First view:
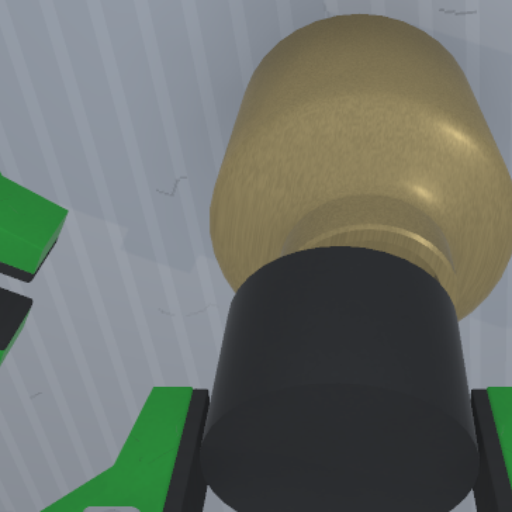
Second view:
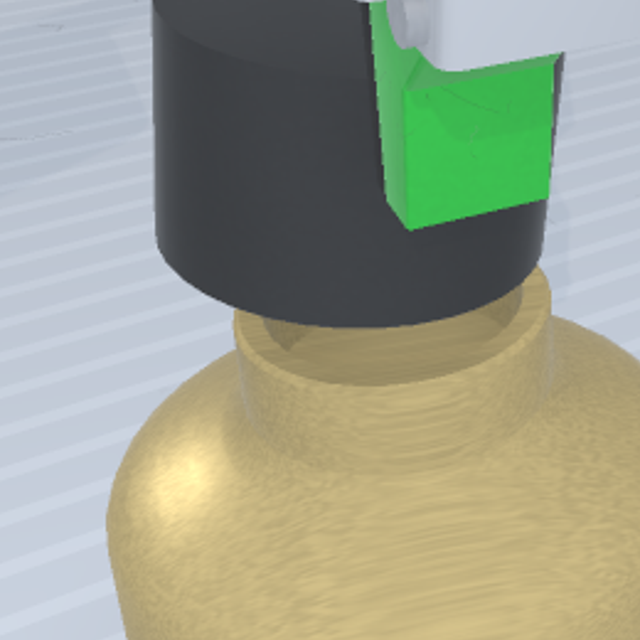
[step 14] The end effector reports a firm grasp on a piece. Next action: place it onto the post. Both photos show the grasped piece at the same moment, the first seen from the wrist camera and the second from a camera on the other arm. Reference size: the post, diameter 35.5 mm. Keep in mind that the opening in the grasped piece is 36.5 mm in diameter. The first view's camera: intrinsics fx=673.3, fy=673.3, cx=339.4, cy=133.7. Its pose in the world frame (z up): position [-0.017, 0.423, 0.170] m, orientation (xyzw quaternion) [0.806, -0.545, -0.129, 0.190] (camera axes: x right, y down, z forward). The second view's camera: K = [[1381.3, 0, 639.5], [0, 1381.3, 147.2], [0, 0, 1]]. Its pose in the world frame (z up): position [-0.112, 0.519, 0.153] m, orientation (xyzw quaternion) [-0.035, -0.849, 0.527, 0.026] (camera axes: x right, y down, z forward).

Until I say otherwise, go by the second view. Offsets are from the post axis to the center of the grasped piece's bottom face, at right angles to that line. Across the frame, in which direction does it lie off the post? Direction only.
left
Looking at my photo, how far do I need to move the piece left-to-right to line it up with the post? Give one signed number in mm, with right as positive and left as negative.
+3.5 mm
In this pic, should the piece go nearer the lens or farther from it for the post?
Farther
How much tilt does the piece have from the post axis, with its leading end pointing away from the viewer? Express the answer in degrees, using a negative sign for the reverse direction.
-1
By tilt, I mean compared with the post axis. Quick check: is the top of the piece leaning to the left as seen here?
No.
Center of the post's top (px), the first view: (367, 302)
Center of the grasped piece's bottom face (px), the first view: (342, 329)
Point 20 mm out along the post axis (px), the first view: (371, 383)
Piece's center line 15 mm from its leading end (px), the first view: (340, 406)
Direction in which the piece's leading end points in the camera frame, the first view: [0.02, -0.56, 0.83]
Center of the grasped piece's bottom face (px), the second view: (354, 228)
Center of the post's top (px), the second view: (394, 296)
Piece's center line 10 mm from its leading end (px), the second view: (359, 142)
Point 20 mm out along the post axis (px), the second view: (380, 137)
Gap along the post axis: 12.5 mm
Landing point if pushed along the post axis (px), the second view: (364, 328)
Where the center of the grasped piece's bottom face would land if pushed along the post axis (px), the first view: (342, 282)
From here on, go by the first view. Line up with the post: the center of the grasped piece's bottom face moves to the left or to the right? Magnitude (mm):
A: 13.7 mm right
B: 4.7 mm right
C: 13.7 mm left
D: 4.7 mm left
B
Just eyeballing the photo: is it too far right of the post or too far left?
It's too far left.
